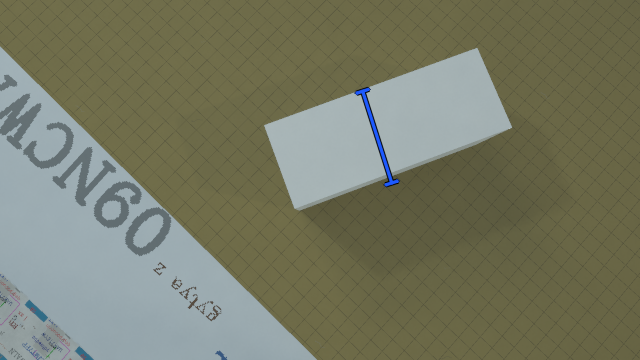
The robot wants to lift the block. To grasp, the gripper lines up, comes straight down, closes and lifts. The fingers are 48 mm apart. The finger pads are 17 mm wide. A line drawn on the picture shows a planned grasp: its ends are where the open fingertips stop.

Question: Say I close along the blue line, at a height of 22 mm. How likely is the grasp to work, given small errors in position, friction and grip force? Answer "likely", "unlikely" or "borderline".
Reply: likely

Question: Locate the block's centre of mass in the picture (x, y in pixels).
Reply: [380, 136]
